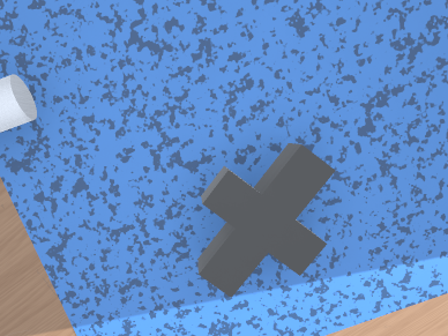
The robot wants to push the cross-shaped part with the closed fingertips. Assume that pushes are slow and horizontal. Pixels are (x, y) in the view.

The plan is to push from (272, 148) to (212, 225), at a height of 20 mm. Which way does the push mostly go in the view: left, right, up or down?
down

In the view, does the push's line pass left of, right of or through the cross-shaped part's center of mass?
Left of it

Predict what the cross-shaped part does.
It slides, and turns counterclockwise by about 40° (seen from above).
